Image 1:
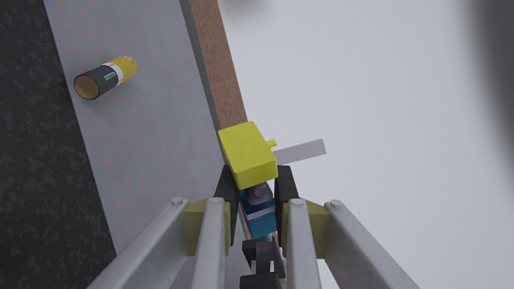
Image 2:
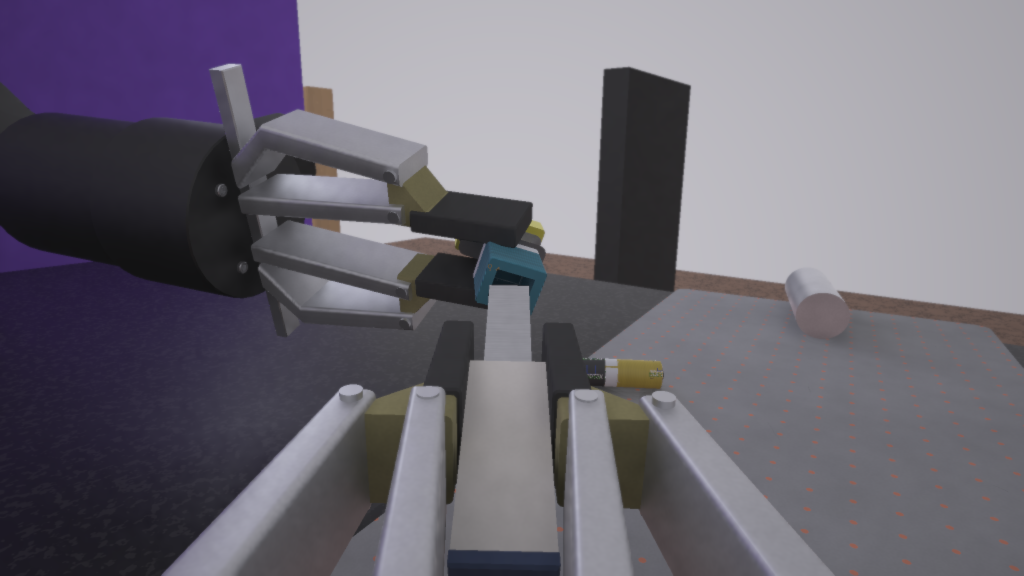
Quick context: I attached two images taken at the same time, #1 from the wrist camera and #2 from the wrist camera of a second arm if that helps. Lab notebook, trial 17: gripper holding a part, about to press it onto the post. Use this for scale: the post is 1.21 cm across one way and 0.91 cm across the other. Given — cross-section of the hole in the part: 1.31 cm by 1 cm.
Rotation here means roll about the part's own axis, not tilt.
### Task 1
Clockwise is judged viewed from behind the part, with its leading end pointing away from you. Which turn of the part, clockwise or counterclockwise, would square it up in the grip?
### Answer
clockwise

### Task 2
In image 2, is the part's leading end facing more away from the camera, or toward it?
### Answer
toward

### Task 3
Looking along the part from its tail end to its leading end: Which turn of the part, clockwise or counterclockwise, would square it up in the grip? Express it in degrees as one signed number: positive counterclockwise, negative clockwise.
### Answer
-19
